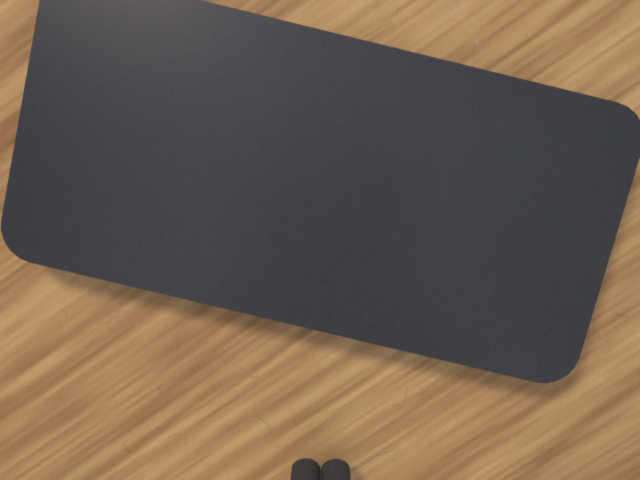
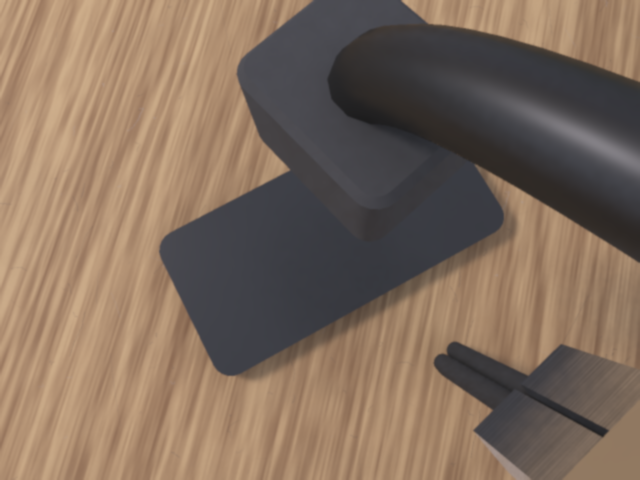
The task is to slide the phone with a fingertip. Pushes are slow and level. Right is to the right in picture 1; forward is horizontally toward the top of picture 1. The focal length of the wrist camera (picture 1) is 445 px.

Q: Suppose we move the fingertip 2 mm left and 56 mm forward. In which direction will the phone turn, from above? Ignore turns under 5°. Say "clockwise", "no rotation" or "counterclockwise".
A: no rotation
